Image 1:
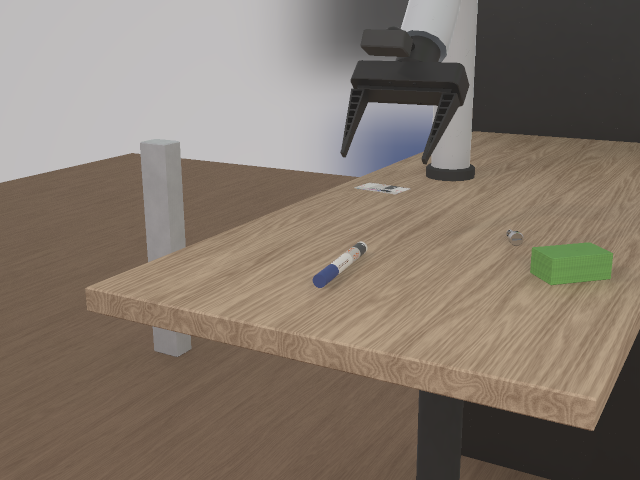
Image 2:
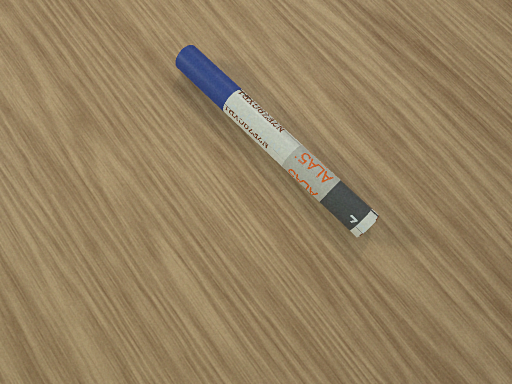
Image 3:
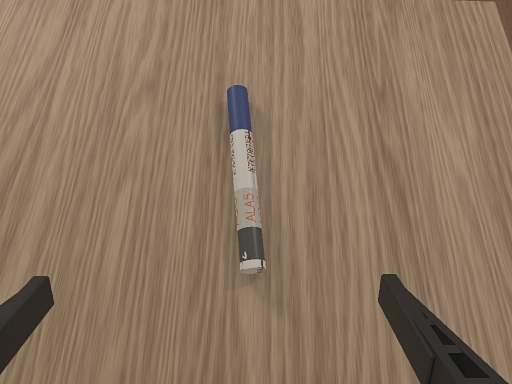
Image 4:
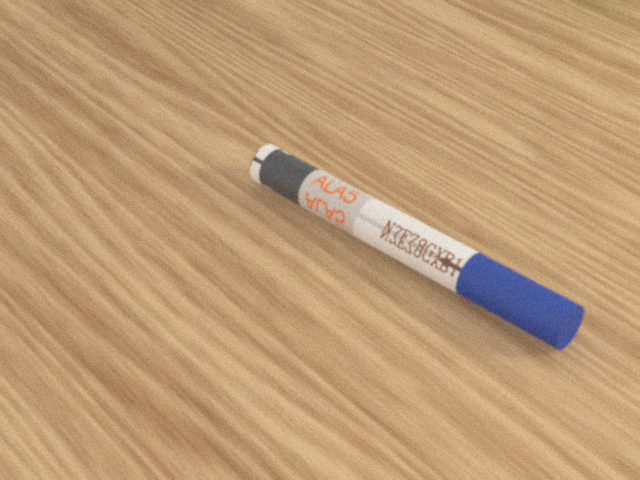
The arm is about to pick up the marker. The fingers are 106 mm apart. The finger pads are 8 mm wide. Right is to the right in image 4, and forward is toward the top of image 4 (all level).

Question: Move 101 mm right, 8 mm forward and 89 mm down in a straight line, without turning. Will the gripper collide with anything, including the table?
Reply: No
